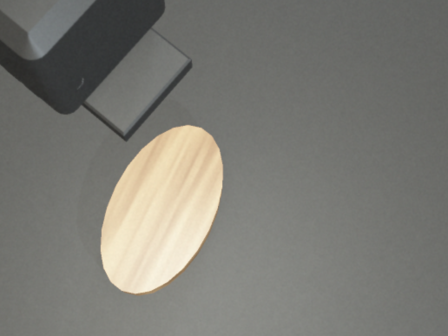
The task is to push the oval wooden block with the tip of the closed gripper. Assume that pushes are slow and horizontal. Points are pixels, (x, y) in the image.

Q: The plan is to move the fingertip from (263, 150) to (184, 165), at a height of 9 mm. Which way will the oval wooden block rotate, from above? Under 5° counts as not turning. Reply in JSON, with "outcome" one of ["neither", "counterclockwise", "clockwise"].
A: {"outcome": "counterclockwise"}
